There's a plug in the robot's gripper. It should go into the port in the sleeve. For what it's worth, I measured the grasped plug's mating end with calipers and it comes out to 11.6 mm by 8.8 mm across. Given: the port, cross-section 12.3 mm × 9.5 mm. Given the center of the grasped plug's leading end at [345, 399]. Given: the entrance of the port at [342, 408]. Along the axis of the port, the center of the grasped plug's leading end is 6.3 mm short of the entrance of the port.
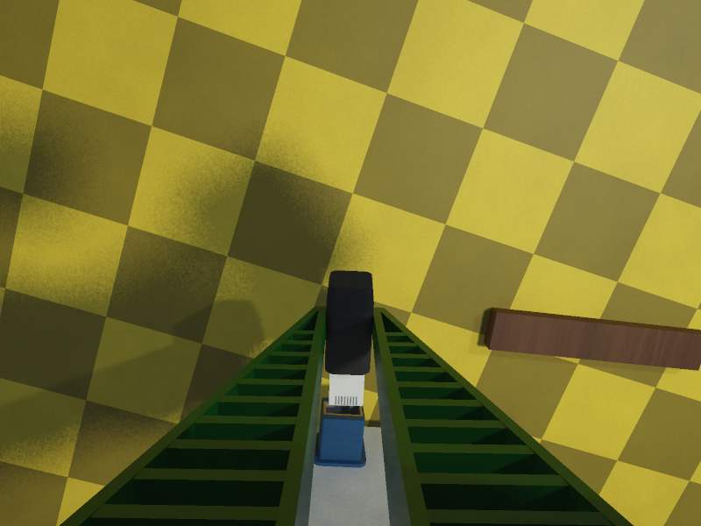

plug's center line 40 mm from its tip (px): [350, 296]
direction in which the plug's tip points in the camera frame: [-0.04, 0.92, 0.39]
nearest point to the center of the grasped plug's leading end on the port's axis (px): [344, 392]
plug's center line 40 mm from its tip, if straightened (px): [356, 290]
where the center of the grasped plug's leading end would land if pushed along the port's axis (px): [344, 416]
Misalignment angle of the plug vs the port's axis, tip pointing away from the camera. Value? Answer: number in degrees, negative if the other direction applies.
+8
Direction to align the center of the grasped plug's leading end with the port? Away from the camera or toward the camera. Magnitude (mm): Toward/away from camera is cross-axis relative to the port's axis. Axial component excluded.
away, 5 mm
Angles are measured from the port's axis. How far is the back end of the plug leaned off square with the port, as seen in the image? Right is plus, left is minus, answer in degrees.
-3°
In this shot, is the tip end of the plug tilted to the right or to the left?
It's tilted to the right.
